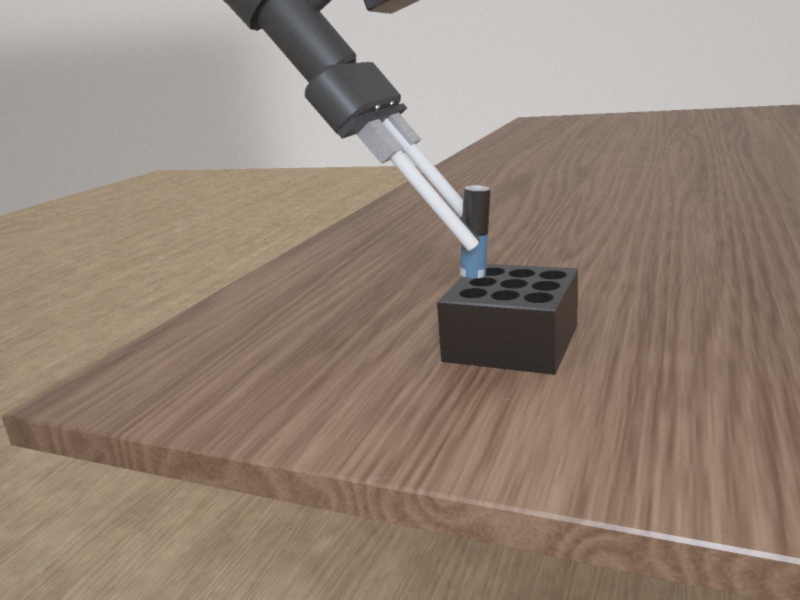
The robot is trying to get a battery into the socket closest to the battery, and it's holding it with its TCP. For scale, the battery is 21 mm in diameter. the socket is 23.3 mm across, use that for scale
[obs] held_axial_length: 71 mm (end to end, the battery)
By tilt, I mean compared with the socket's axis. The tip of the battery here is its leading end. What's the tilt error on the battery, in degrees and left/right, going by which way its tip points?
6° left

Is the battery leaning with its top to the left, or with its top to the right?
Top to the right

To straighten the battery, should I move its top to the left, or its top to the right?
Top to the left
